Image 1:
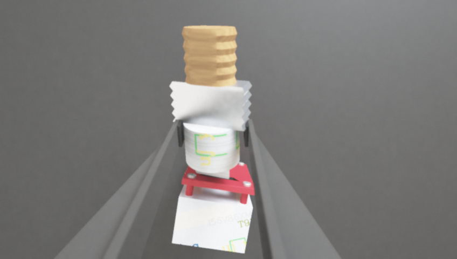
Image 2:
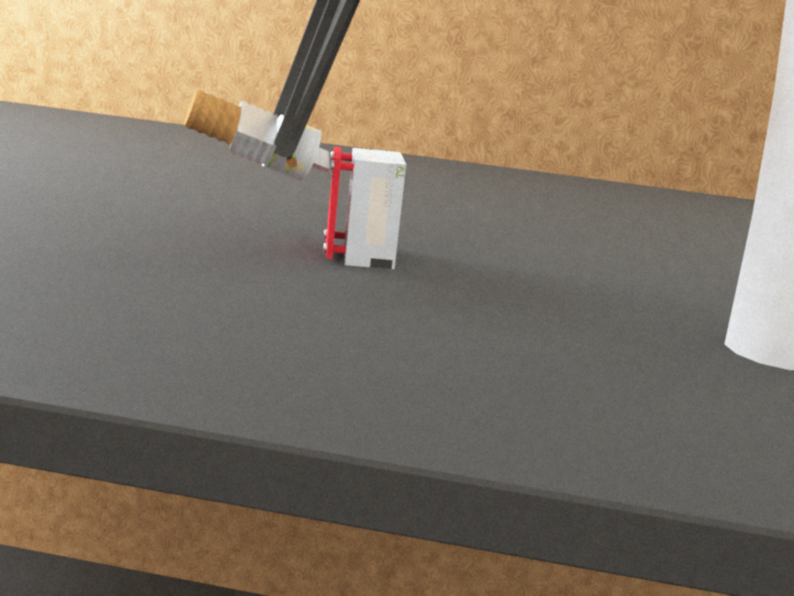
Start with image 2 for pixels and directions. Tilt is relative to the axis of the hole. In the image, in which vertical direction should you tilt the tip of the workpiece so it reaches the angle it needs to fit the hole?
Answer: Up
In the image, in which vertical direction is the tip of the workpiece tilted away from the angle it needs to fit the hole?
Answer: Down
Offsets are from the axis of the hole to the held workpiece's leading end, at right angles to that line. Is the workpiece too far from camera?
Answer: No
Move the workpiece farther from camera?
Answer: Yes
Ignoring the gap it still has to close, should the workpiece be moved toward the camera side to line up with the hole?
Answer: No
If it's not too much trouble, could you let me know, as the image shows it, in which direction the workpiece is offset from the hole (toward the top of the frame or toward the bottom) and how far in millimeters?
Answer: Toward the top of the frame, 7.9 mm
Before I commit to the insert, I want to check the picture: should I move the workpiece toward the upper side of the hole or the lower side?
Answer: Move it toward the lower side in the picture.
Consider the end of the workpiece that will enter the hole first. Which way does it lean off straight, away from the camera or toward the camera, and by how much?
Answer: Away from the camera, 13°
